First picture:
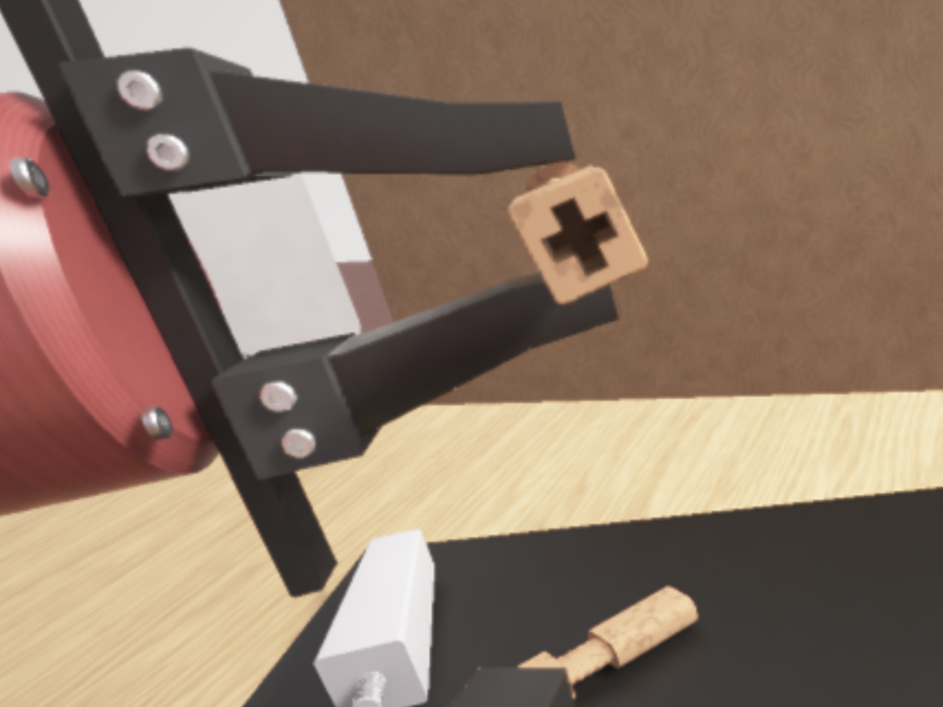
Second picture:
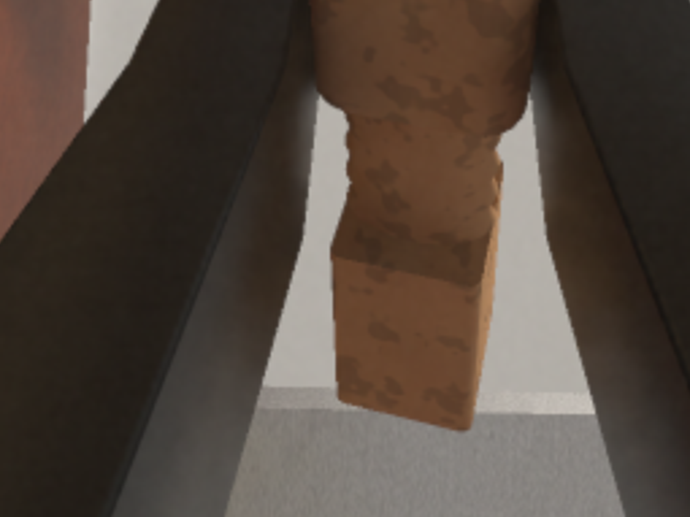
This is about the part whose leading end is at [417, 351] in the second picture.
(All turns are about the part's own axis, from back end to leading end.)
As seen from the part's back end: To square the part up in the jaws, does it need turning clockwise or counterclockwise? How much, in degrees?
13° counterclockwise
